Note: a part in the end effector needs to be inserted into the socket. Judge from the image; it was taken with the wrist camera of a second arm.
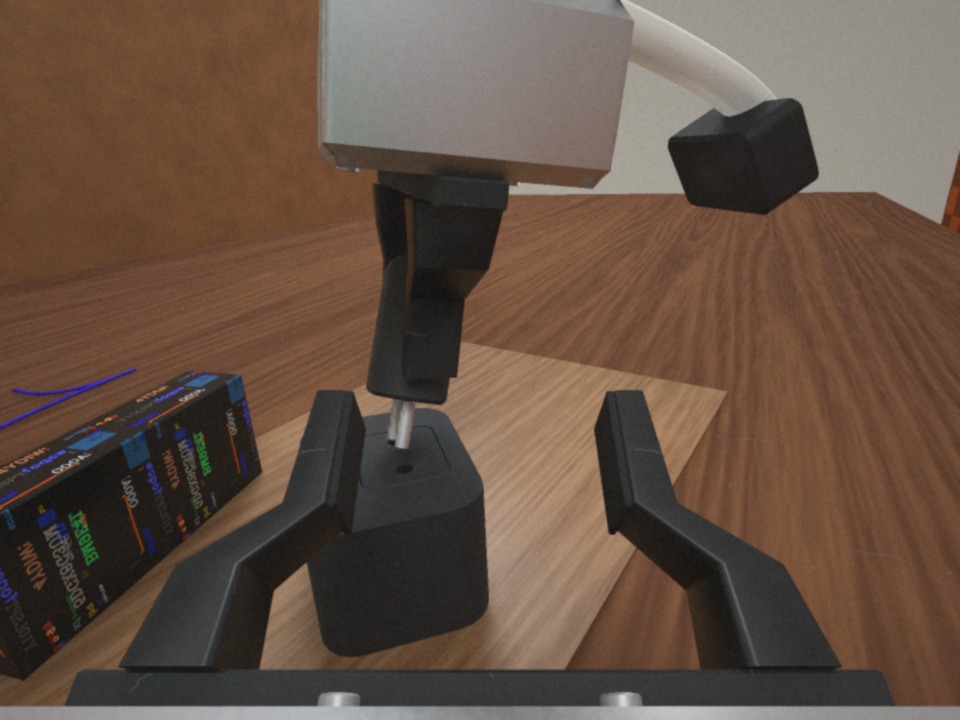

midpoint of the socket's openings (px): (400, 454)
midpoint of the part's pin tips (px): (396, 444)
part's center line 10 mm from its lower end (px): (401, 413)
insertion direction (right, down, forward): [0.04, 0.93, 0.36]
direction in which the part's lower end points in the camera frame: [-0.15, 0.99, -0.05]
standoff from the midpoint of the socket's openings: 6.5 mm
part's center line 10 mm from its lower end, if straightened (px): (393, 416)
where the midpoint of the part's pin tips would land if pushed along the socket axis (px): (398, 461)
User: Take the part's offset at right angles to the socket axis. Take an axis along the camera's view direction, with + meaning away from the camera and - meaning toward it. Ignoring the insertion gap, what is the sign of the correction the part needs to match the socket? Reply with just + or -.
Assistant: +
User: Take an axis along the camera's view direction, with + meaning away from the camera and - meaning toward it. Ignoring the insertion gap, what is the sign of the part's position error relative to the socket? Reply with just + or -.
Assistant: -
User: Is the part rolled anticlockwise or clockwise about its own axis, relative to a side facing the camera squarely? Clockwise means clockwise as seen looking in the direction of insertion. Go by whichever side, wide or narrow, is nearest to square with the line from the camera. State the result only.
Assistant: anticlockwise
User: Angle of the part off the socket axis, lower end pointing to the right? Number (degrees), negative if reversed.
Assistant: -15
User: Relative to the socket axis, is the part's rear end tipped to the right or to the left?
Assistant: right
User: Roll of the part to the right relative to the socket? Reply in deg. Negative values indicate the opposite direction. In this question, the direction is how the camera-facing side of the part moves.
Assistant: -1
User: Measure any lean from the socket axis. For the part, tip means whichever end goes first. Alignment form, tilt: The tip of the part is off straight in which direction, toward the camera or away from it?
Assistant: The tip is off straight by 22° toward the camera.
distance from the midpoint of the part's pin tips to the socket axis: 4.4 mm
